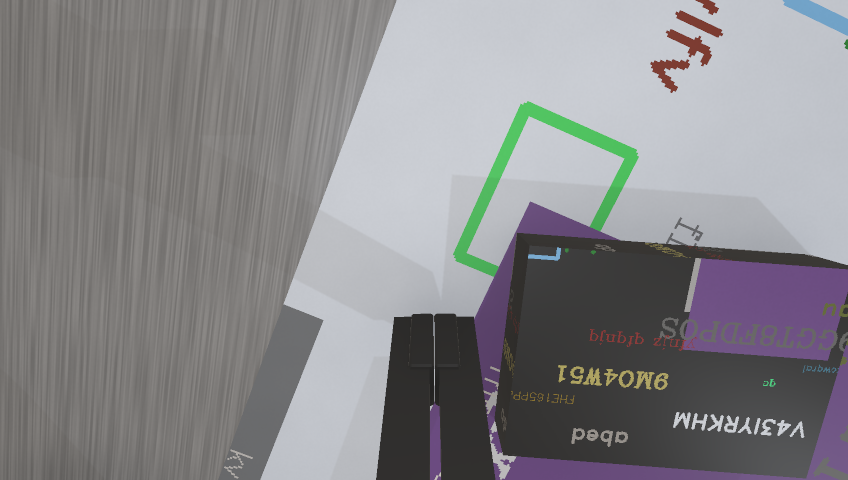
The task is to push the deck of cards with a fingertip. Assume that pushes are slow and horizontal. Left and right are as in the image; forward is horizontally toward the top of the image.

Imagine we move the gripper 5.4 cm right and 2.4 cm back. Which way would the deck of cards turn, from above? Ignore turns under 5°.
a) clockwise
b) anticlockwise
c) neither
b

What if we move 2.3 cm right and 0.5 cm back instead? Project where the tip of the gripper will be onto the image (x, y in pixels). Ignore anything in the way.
[506, 349]
